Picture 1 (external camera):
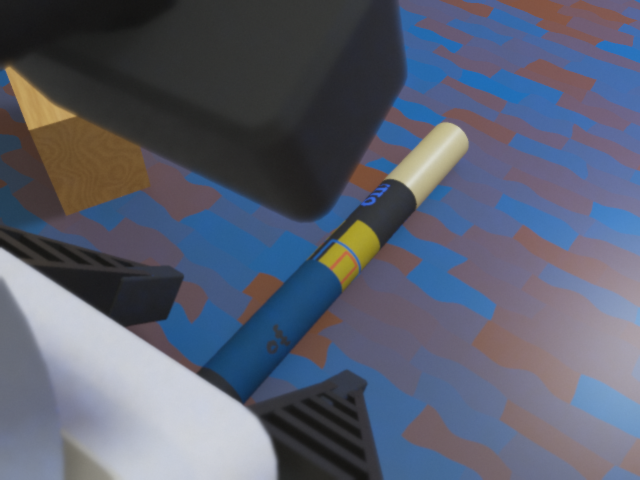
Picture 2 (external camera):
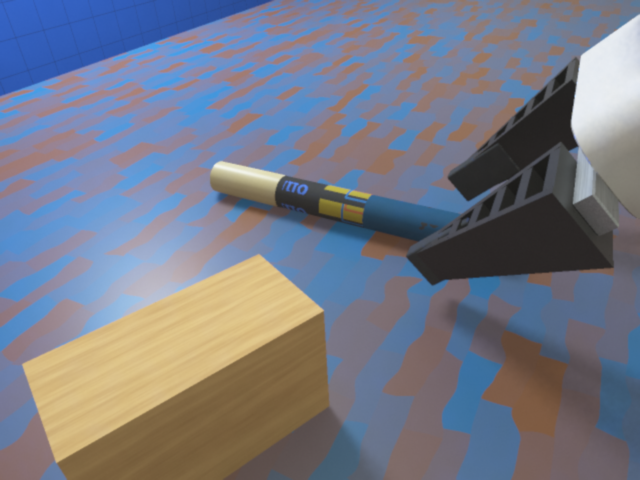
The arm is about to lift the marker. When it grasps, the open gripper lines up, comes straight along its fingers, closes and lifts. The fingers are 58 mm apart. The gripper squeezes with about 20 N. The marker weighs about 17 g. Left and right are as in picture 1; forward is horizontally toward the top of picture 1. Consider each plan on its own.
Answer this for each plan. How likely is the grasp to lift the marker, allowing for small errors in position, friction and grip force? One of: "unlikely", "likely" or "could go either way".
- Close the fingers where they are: likely
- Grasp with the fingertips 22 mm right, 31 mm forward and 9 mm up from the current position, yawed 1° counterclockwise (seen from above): unlikely
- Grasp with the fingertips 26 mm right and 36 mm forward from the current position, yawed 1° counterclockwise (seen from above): likely
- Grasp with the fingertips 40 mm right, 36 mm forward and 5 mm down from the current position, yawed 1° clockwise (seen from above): likely
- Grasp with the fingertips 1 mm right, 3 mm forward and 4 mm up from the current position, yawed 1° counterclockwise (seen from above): could go either way
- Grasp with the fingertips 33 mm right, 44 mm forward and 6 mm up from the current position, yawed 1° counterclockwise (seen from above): unlikely
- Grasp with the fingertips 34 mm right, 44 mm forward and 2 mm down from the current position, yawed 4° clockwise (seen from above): likely
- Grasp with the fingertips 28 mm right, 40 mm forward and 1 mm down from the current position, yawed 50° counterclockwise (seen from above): unlikely
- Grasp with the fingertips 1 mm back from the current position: likely
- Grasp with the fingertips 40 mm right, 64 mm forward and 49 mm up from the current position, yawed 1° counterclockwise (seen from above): unlikely
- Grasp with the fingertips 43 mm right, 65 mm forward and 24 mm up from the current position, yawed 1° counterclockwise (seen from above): unlikely
